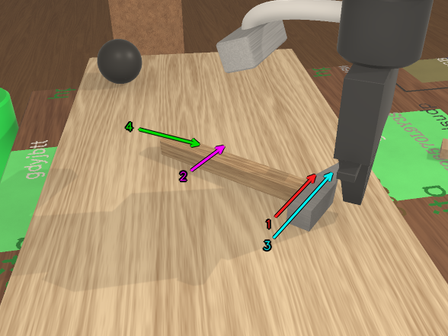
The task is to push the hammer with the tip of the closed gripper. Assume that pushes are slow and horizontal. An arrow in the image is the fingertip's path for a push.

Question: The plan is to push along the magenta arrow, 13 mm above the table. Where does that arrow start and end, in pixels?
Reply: From (191, 170) to (223, 146)

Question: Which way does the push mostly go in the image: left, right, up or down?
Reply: right

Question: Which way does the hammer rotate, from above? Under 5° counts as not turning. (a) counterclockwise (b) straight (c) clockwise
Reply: c
